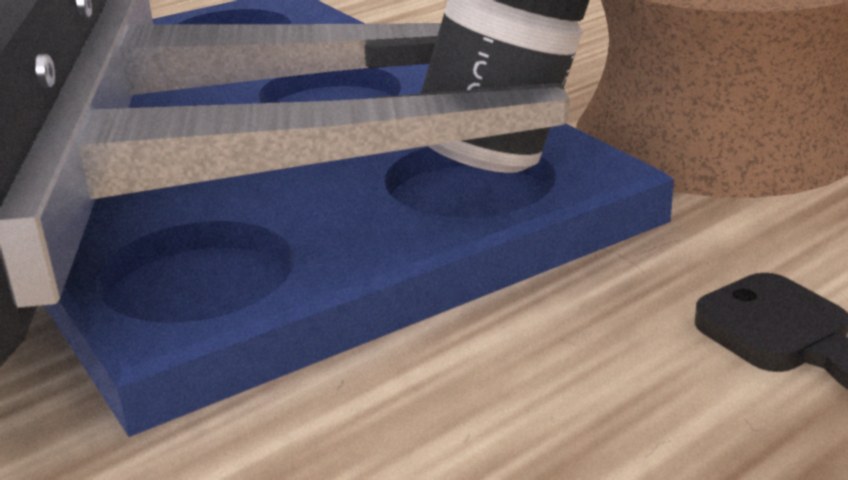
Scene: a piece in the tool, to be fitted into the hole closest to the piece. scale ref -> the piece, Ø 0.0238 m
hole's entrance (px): (469, 176)
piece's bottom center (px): (473, 150)
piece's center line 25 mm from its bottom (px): (514, 16)
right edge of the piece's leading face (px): (525, 165)
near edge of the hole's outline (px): (470, 217)
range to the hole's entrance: 20.7 cm
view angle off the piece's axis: 74°
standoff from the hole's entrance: 8.5 mm
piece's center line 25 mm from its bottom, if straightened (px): (469, 15)
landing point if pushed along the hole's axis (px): (474, 192)
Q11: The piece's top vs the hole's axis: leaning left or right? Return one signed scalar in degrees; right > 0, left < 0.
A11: 18
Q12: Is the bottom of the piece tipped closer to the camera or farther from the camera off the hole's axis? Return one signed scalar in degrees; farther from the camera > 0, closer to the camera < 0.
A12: -9
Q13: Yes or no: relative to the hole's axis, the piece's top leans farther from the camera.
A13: yes
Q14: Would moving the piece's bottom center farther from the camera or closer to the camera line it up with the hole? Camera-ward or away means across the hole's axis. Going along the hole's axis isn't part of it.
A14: farther
